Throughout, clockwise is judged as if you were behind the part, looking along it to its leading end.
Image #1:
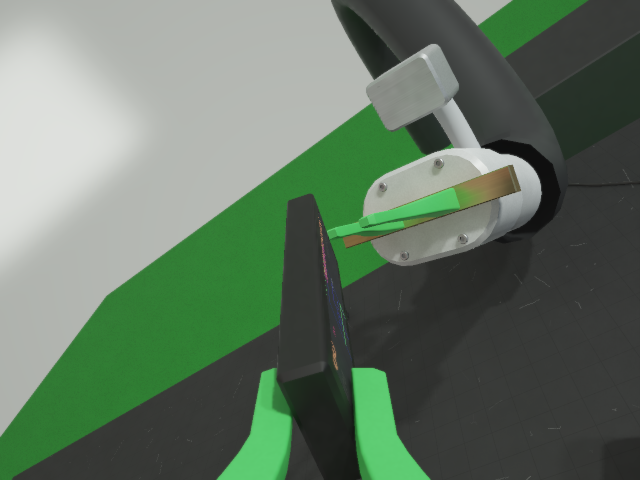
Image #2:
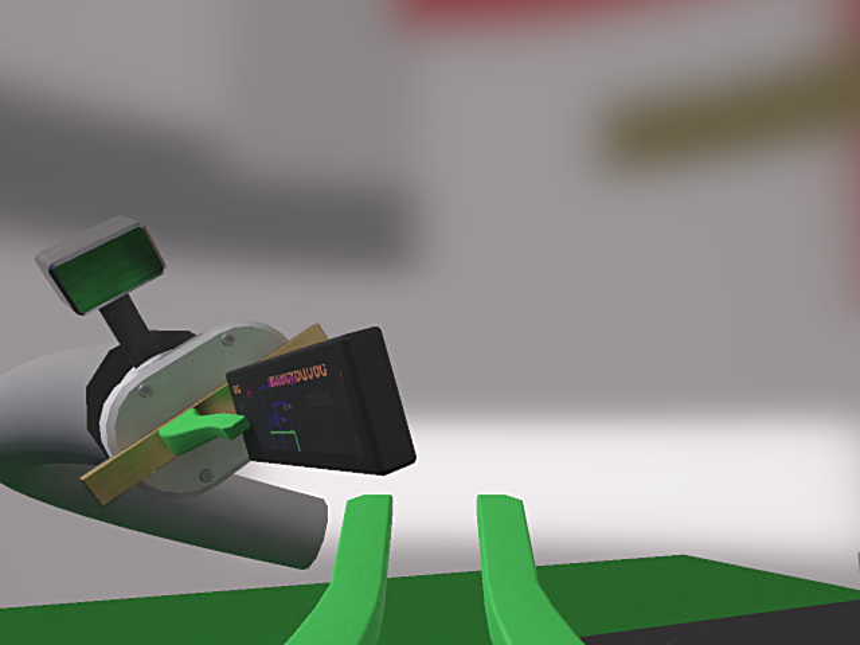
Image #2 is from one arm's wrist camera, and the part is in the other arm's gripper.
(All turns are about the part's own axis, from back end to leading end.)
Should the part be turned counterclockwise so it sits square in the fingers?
No

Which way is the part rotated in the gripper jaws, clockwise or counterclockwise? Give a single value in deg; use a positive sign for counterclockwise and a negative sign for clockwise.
18

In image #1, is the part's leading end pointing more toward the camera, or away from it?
Away
